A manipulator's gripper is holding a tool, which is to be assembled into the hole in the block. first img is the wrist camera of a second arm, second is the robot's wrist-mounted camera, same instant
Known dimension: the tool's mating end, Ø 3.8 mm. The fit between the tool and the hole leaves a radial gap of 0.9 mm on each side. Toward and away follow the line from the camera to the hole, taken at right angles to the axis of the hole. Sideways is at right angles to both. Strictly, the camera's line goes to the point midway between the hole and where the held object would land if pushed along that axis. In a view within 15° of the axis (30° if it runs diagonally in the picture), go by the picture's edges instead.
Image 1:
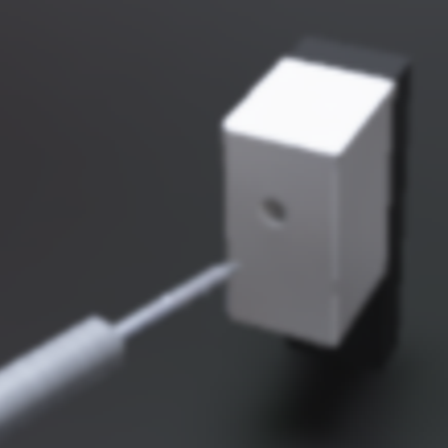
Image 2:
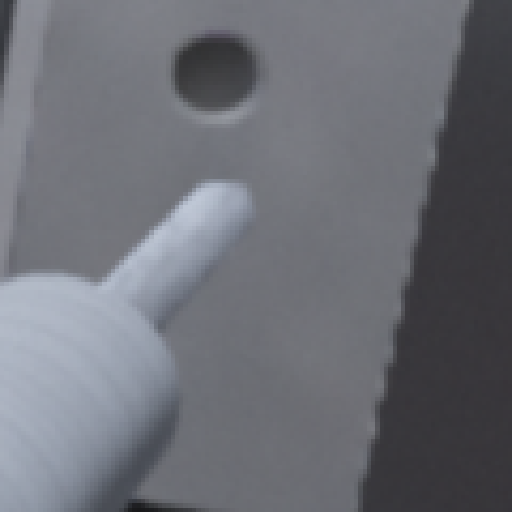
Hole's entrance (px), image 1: [273, 212]
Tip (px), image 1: [239, 263]
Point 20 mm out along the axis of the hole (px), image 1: [233, 262]
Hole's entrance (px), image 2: [215, 77]
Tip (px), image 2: [242, 189]
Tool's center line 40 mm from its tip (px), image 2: [39, 408]
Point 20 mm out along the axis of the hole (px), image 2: [255, 170]
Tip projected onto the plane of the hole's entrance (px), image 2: [209, 106]
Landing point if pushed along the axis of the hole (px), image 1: [273, 220]
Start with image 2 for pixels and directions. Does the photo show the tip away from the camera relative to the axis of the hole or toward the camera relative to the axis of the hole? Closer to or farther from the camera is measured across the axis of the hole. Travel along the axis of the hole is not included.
Away
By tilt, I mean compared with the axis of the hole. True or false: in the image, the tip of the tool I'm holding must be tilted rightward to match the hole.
False
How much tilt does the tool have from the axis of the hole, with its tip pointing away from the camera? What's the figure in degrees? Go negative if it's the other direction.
10
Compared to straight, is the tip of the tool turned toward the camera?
No
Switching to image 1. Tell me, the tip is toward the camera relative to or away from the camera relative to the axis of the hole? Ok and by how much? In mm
Away, 1.9 mm
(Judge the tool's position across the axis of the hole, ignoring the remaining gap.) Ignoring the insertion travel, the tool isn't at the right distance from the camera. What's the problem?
It's too far from the camera.
